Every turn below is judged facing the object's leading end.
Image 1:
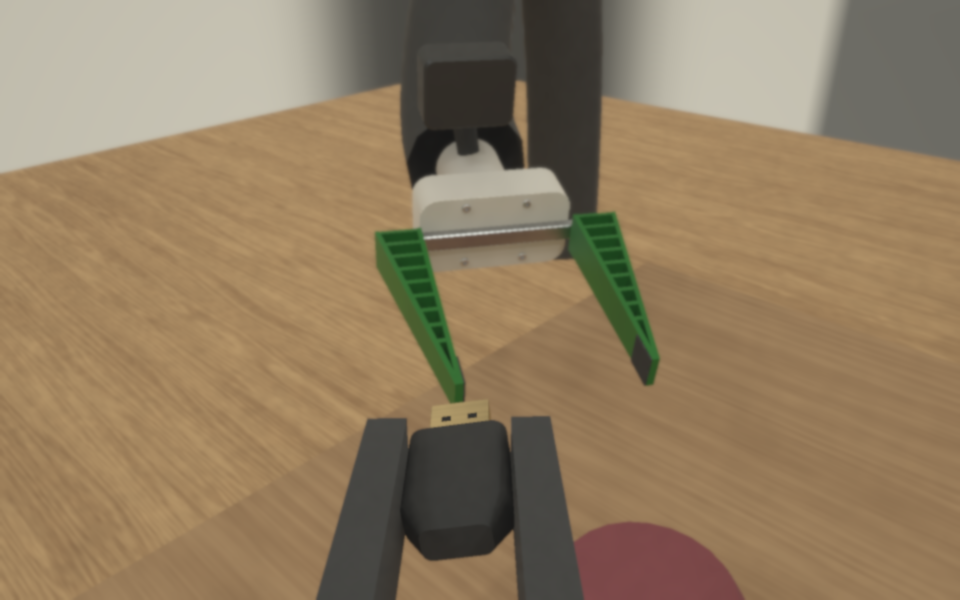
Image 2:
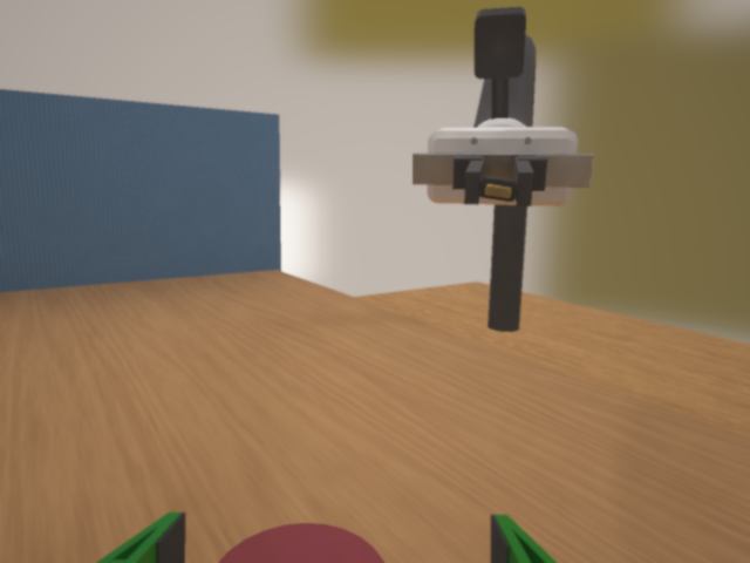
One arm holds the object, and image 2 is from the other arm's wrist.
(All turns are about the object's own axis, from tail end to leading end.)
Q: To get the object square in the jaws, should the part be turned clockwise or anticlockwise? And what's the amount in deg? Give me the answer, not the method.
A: 8° anticlockwise

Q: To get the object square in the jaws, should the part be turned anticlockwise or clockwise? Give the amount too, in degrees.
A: 8° anticlockwise

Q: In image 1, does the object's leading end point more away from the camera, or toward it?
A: Away
